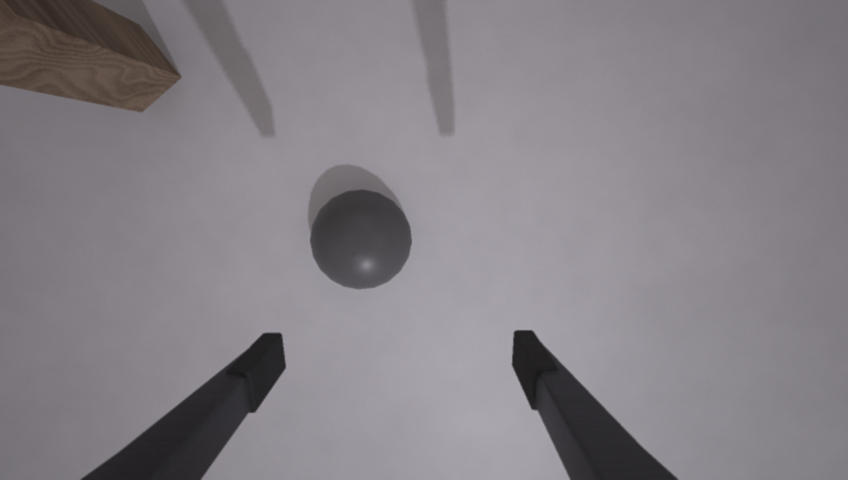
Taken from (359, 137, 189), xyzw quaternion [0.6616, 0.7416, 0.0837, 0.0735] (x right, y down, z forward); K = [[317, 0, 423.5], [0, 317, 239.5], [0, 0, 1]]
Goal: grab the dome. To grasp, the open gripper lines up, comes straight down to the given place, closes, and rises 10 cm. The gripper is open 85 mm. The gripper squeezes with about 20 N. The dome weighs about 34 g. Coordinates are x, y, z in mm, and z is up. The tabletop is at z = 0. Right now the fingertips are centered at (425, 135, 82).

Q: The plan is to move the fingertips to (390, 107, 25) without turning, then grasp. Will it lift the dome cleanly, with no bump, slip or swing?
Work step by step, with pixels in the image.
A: Open fingertips: (279, 222) and (441, 221)
Their height above the table: 25 mm
Way in: clear.
The fingers overlap it by 4 mm from their tips.
They meet a corner or a slope.
That's too steep for friction to hold.
Answer: No.
